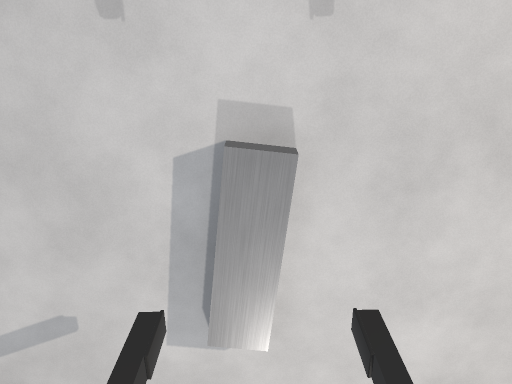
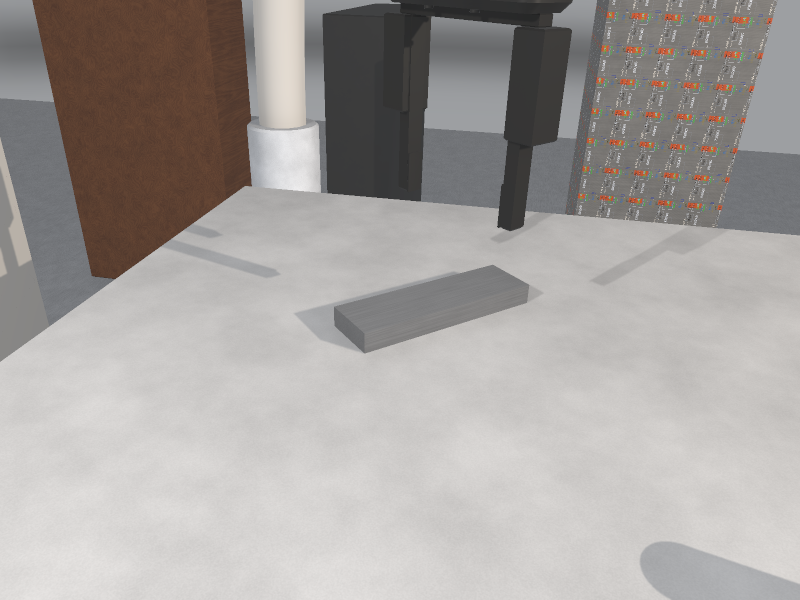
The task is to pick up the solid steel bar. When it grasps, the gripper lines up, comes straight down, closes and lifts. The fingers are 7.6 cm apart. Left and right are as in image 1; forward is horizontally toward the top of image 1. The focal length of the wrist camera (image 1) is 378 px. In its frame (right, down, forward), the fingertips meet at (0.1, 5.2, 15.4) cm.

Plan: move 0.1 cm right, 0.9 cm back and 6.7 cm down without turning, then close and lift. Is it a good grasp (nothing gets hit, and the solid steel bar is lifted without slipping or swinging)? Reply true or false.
true

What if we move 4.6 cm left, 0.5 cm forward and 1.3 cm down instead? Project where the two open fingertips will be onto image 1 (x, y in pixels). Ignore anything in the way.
(64, 291) and (239, 289)

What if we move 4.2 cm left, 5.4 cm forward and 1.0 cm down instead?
(50, 187) and (249, 185)
